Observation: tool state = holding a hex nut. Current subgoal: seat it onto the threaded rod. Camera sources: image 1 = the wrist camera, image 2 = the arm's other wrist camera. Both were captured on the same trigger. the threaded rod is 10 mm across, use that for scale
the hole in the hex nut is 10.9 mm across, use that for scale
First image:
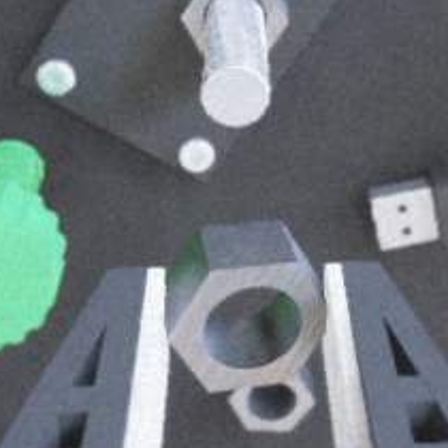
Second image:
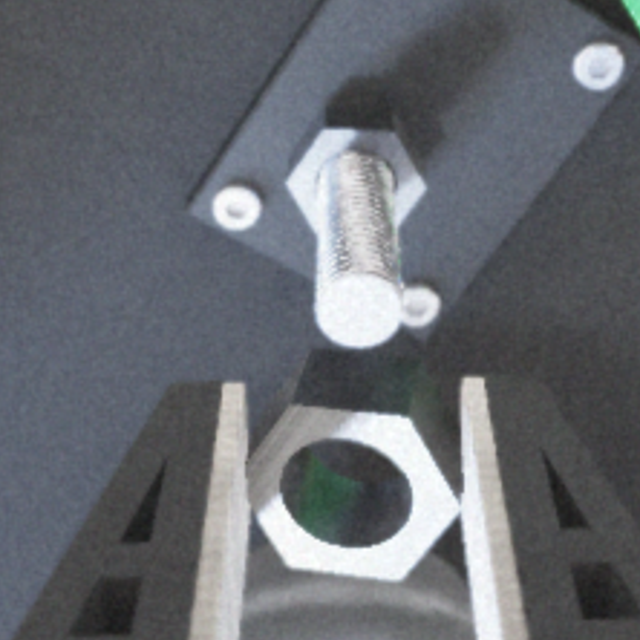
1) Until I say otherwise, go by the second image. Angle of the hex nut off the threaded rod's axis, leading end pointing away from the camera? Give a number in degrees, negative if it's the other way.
1.1
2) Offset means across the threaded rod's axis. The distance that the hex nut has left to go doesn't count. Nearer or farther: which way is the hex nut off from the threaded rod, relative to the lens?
Nearer
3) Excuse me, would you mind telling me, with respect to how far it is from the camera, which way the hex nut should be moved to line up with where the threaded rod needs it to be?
Farther from the camera
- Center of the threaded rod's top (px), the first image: [235, 97]
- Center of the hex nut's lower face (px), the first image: [237, 281]
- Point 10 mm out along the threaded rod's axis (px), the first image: [235, 129]
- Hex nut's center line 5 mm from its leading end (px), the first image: [246, 308]
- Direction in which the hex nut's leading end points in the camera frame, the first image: [-0.22, -0.40, 0.89]
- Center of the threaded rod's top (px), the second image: [359, 311]
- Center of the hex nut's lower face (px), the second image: [363, 430]
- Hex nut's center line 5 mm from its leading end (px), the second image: [353, 466]
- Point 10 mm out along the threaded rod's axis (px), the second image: [361, 363]
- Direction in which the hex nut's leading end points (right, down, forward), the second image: [0.14, -0.38, 0.92]
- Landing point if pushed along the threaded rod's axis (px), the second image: [358, 246]
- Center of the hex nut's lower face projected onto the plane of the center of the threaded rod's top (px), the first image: [236, 148]
